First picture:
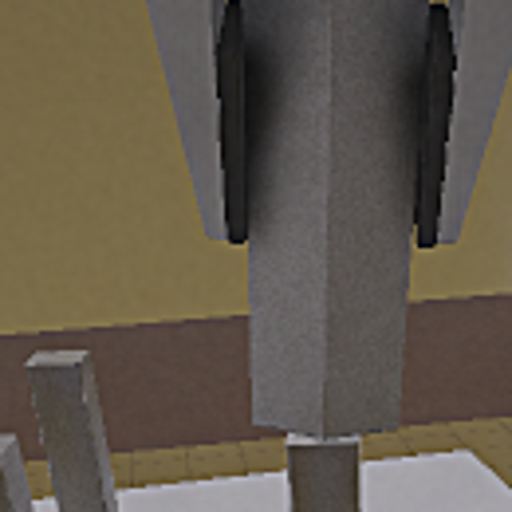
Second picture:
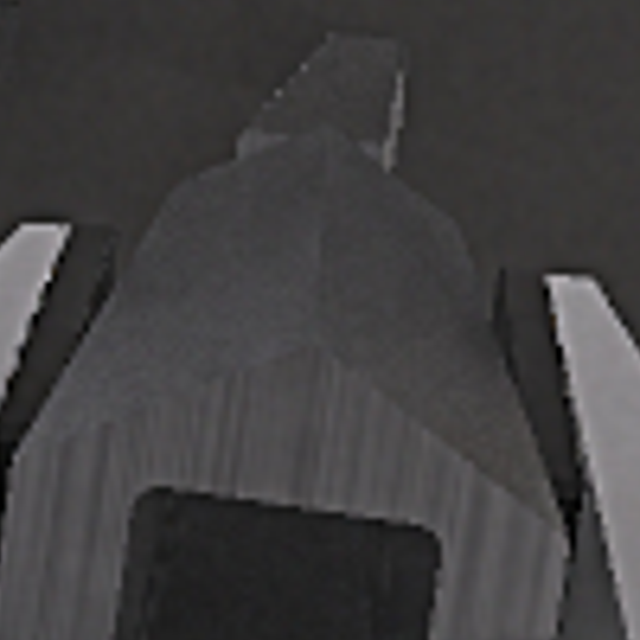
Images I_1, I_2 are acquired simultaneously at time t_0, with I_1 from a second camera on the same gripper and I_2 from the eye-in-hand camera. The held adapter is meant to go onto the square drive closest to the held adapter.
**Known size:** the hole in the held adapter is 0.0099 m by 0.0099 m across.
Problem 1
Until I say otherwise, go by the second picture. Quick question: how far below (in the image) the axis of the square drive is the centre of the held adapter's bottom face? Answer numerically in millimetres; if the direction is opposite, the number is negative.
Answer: 3.9
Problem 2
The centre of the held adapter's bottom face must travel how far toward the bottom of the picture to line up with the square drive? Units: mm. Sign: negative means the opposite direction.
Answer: -3.9
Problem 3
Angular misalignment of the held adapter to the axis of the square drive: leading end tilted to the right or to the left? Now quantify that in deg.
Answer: 4 degrees left
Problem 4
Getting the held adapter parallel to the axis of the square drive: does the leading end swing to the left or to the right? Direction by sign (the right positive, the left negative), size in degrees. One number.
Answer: 4
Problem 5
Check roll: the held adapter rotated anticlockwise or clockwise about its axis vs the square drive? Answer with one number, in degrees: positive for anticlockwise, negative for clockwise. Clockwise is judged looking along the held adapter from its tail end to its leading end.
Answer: -3
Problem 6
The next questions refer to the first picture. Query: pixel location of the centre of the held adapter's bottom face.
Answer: (327, 415)
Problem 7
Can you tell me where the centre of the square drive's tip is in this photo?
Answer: (323, 432)
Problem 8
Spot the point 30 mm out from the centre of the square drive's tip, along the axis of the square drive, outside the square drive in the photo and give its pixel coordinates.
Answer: (312, 140)
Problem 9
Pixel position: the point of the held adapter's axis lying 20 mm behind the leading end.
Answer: (332, 222)
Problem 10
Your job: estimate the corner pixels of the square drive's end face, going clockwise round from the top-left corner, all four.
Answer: (288, 423), (359, 420), (360, 442), (285, 445)
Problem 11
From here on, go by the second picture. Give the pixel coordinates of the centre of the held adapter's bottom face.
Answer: (304, 282)
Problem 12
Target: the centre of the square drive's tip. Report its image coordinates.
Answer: (304, 210)
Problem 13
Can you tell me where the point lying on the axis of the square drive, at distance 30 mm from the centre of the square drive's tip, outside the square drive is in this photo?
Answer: (245, 343)
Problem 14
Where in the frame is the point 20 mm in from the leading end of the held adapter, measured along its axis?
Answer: (294, 384)
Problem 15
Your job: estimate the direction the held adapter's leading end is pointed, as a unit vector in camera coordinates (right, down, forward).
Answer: [0.02, -0.07, 1.00]
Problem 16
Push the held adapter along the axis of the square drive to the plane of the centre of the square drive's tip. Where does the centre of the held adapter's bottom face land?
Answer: (309, 270)
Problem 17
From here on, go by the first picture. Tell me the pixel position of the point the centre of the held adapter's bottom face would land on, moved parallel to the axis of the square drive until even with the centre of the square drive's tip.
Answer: (328, 441)
